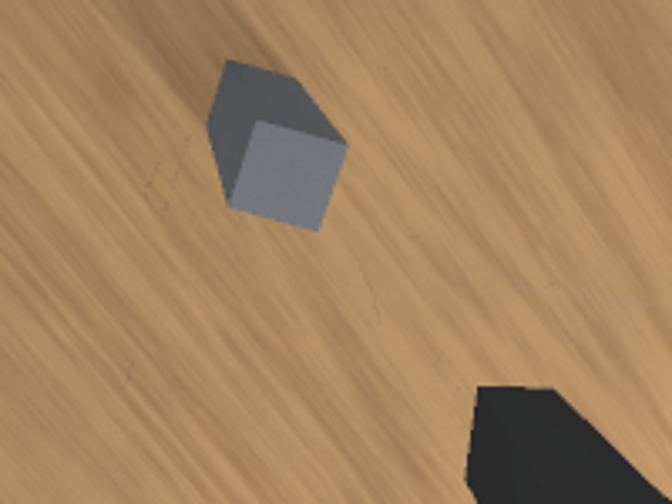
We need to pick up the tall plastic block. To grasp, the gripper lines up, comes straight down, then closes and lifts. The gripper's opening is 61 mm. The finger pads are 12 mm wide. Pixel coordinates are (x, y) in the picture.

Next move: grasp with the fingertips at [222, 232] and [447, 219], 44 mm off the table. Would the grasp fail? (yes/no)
yes
